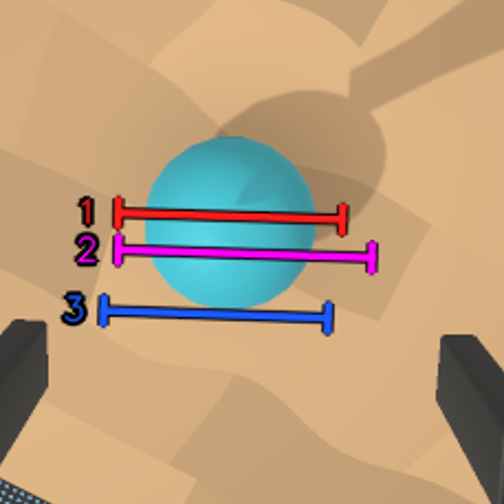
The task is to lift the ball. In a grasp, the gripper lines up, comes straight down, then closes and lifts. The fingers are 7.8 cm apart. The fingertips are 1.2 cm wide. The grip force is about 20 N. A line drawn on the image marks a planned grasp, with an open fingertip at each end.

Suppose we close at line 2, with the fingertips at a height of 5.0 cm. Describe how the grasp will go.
It slips out of the fingers as they lift.
